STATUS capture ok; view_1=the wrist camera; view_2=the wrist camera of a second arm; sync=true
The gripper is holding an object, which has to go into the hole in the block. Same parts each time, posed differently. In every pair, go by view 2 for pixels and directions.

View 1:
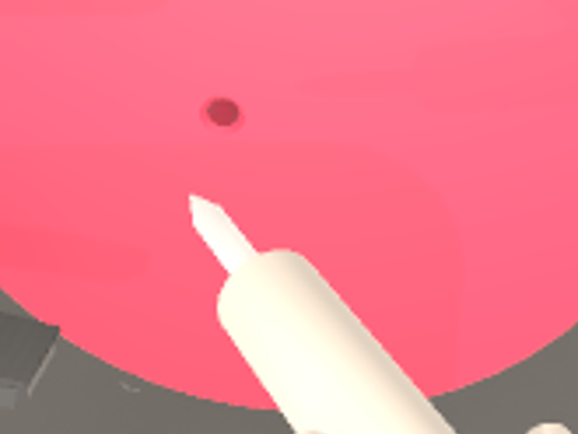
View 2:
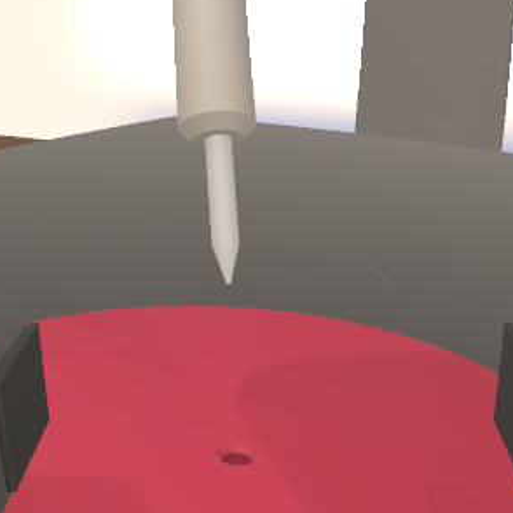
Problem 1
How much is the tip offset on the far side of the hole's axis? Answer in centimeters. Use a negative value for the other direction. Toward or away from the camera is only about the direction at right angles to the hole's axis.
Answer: 0.0
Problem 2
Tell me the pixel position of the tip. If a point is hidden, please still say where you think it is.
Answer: [228, 283]

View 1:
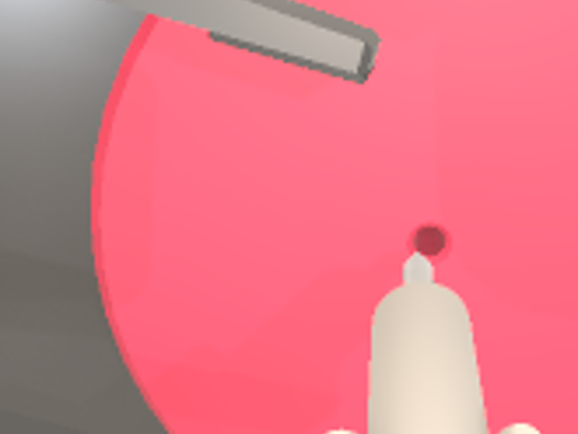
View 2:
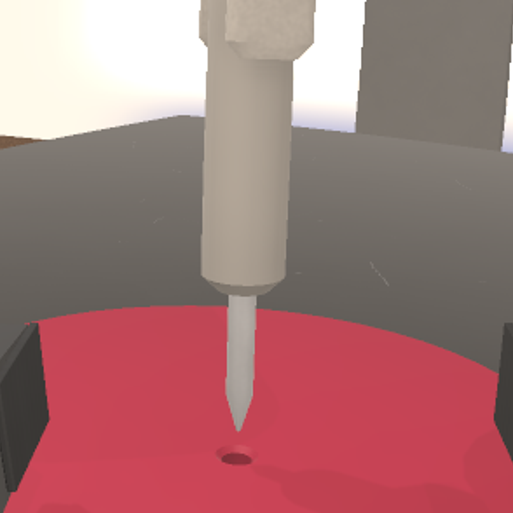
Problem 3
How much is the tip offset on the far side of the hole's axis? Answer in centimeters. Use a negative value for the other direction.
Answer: -0.2
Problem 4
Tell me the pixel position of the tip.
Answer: [238, 430]
